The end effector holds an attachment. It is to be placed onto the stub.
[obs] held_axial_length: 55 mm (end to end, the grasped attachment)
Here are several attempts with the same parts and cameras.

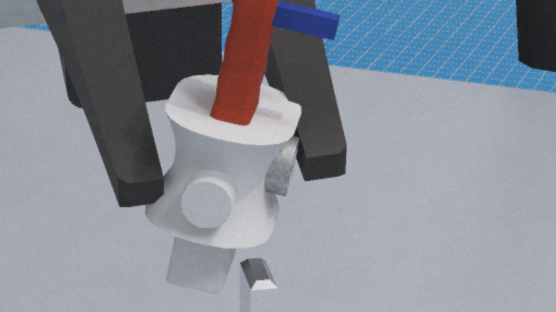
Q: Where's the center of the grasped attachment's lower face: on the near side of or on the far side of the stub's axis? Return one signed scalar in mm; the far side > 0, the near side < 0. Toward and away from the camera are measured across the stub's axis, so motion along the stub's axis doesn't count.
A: -2
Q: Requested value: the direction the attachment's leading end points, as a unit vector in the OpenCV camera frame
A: [-0.24, 0.92, 0.31]
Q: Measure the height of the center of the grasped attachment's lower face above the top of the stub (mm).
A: 1

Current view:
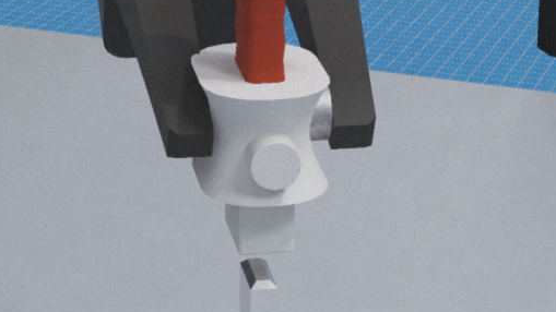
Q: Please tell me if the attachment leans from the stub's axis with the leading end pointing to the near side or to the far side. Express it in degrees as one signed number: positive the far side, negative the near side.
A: 0
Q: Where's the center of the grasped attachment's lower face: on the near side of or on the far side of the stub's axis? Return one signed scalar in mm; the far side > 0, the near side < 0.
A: 0
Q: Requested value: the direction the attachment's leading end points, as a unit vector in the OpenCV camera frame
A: [-0.04, 0.94, 0.33]
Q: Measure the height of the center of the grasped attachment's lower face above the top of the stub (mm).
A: 6

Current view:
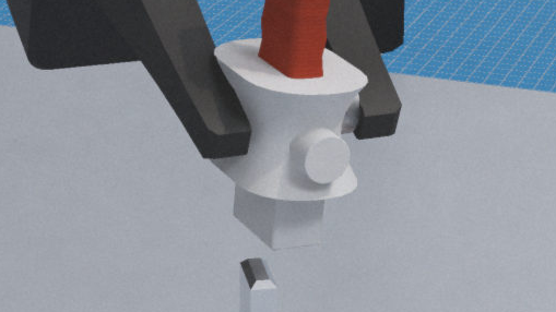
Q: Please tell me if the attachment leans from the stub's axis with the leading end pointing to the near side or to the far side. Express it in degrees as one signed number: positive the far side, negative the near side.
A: -1
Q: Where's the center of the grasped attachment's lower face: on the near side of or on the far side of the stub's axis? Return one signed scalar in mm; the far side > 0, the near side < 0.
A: 2
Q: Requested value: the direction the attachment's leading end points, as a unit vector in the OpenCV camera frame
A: [-0.11, 0.95, 0.30]
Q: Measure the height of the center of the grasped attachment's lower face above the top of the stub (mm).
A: 6

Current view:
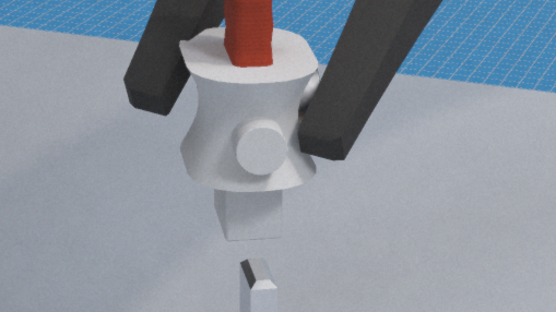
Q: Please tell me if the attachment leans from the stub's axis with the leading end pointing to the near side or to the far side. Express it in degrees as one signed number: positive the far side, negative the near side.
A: 0
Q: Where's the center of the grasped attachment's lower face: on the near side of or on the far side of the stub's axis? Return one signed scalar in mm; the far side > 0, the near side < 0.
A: -2
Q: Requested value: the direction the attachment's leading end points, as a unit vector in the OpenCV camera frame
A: [-0.04, 0.94, 0.33]
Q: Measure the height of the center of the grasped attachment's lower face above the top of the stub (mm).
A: 9

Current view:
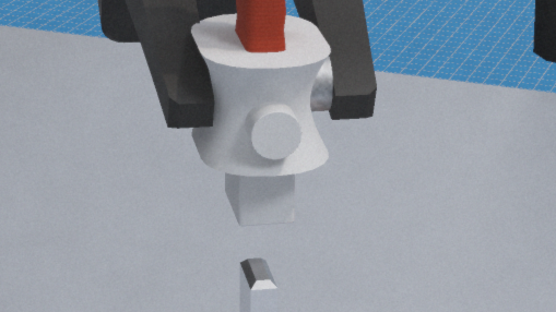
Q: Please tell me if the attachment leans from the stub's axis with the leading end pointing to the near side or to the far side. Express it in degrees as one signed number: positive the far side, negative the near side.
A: 0
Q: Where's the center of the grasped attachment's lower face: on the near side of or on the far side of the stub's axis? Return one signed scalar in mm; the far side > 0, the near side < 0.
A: 0
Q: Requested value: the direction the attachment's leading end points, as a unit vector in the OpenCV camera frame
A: [-0.04, 0.94, 0.33]
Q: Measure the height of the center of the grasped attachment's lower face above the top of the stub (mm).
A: 11

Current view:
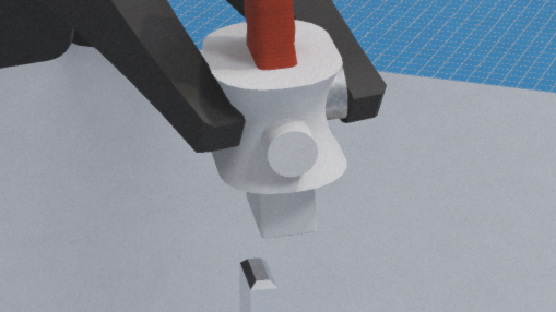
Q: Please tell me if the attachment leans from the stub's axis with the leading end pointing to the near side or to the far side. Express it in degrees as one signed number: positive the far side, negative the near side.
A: 4
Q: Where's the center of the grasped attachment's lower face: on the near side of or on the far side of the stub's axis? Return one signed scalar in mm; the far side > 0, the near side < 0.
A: 0
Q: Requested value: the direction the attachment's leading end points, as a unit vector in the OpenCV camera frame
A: [0.01, 0.92, 0.40]
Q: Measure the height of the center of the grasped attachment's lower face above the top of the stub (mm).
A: 10

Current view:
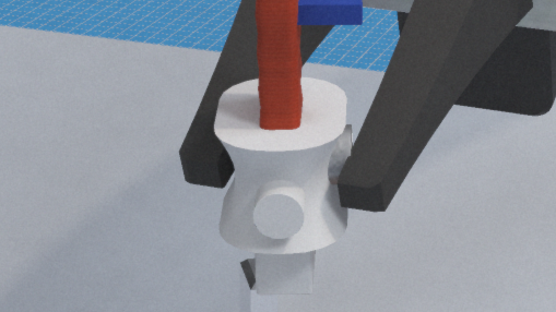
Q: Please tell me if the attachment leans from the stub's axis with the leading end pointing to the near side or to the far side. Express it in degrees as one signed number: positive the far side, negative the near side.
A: 4
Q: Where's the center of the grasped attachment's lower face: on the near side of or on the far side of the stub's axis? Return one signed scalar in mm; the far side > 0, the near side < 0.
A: -3
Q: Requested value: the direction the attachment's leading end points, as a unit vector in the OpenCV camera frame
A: [-0.01, 0.92, 0.40]
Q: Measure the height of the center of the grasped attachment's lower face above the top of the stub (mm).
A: 1

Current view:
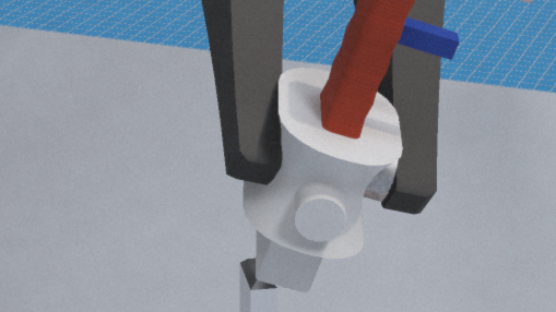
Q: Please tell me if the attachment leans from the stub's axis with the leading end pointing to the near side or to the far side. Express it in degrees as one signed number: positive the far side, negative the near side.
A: 8
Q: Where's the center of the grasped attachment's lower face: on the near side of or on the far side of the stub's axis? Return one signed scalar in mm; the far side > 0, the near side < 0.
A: -2
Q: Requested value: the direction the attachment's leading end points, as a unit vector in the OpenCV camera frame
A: [-0.36, 0.84, 0.40]
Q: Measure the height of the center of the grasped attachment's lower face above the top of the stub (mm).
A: 2
